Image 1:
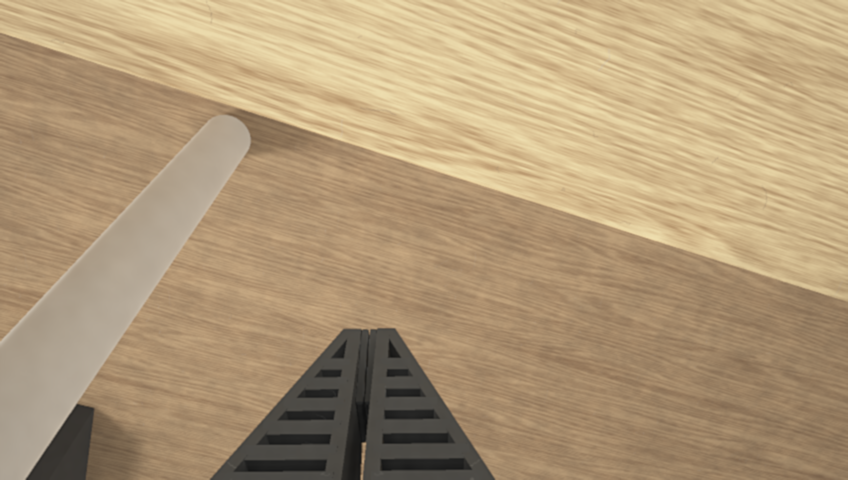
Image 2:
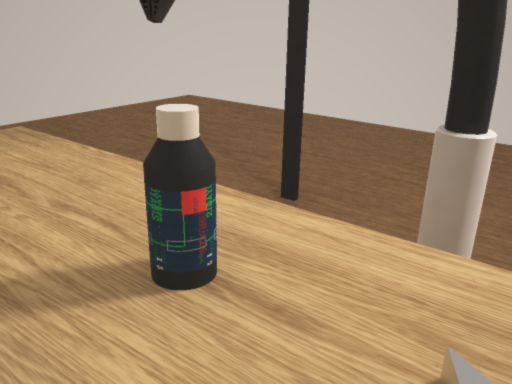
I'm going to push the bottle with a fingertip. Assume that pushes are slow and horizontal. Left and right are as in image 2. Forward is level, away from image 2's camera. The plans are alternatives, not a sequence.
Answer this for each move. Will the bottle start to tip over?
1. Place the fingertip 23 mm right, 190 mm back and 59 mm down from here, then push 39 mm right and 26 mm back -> Yes
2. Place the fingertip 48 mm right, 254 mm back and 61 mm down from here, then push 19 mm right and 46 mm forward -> Yes
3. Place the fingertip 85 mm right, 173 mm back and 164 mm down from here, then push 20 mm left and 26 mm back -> No
